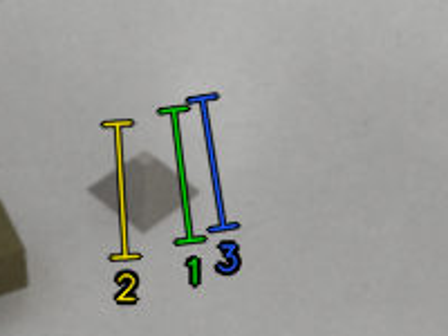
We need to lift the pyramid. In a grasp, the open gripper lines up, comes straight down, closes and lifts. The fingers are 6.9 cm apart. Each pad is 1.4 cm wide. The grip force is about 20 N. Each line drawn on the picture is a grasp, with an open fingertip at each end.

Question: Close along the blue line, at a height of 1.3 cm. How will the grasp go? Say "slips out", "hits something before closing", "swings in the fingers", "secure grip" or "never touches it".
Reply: never touches it
